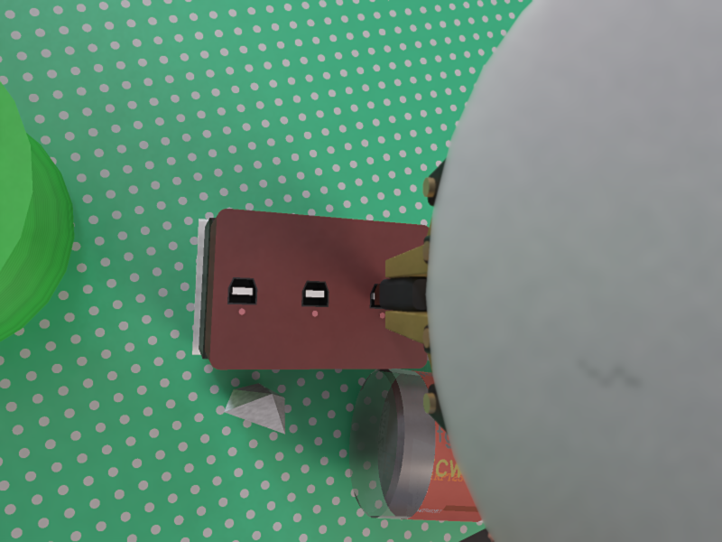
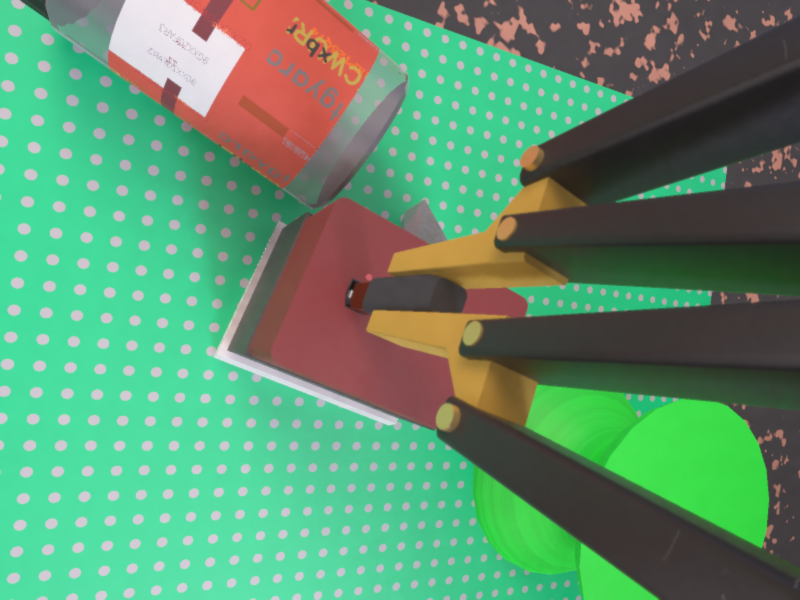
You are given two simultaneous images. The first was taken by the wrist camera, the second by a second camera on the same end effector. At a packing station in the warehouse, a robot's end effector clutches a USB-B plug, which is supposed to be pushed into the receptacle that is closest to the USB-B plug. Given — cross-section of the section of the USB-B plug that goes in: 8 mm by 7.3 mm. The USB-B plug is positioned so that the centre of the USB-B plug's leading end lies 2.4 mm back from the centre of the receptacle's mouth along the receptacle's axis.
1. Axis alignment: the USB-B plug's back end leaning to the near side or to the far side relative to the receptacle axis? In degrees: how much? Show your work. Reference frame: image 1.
If it were straight, the USB-B plug would be seen about 21° from end-on
It's seen about 16° from end-on
Its back end leans 21 - 16 = 5° to the near side, so its leading end points to the far side
Answer: 5 degrees to the near side

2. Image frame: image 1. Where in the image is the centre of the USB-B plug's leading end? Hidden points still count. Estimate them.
[385, 294]

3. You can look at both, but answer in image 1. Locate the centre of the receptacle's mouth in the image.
[382, 296]

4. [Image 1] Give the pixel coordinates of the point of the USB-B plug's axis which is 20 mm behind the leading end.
[402, 294]

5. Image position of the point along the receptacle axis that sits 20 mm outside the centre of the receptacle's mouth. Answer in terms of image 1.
[404, 297]

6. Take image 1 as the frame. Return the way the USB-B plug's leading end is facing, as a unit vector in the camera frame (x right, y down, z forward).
[-0.23, 0.04, 0.97]

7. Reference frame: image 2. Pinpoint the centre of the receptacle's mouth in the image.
[360, 297]

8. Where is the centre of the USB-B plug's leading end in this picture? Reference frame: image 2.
[362, 299]

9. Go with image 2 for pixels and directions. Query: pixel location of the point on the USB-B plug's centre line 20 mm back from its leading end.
[396, 299]

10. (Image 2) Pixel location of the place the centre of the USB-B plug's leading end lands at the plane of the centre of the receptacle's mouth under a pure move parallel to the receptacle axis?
[359, 300]

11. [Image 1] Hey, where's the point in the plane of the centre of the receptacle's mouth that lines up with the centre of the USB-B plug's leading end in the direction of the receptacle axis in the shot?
[382, 294]
